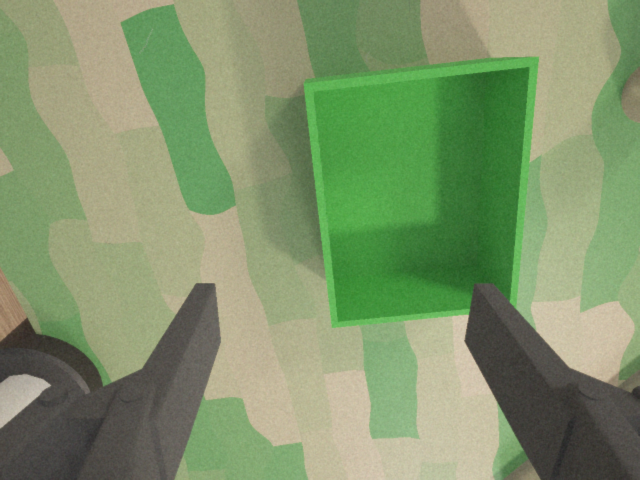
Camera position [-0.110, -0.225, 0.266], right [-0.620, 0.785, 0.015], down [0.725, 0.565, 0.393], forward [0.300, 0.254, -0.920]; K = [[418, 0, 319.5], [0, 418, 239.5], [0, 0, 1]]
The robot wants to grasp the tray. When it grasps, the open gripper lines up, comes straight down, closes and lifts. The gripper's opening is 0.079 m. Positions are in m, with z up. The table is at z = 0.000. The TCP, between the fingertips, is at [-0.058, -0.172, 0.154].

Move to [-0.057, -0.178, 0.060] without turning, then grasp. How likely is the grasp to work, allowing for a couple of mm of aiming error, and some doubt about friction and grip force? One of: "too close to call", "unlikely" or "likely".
unlikely

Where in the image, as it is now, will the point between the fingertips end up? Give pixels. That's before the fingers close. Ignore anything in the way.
[321, 208]
